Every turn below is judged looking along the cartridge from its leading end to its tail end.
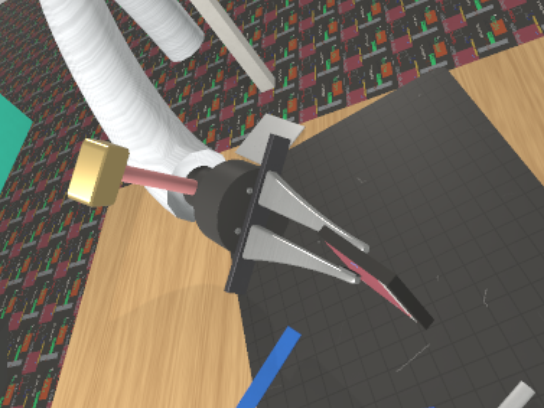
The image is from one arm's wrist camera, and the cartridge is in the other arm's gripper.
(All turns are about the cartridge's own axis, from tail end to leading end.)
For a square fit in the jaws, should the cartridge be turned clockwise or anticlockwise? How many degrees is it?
27° anticlockwise

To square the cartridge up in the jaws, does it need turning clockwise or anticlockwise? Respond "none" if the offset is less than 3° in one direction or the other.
Anticlockwise
